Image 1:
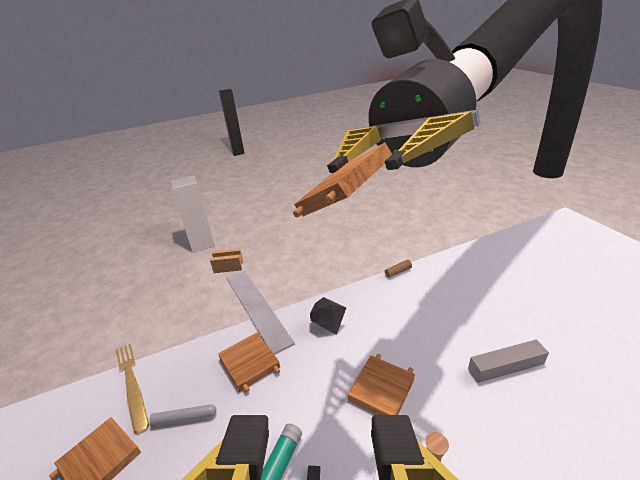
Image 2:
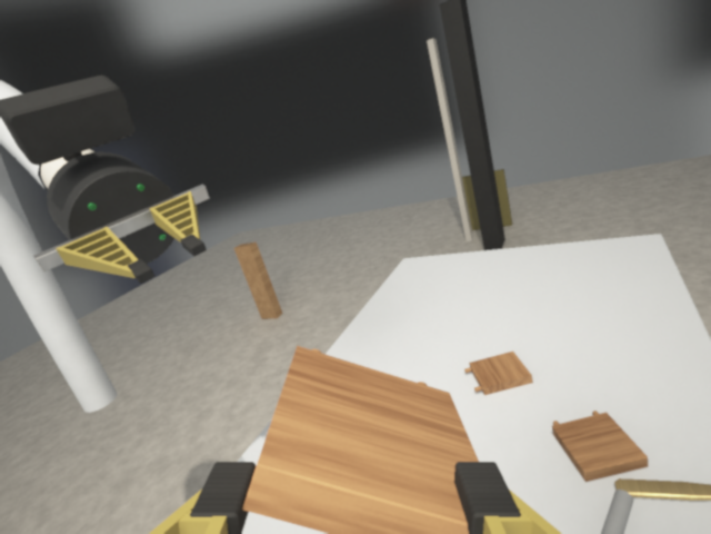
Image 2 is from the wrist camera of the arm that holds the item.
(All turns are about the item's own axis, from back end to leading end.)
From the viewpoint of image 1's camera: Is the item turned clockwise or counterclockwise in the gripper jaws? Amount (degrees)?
counterclockwise, 18 deg

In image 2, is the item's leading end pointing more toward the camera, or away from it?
away

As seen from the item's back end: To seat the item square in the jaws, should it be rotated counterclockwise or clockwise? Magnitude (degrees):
counterclockwise, 18 deg

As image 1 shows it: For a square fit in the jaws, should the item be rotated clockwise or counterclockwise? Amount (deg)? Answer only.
clockwise, 18 deg
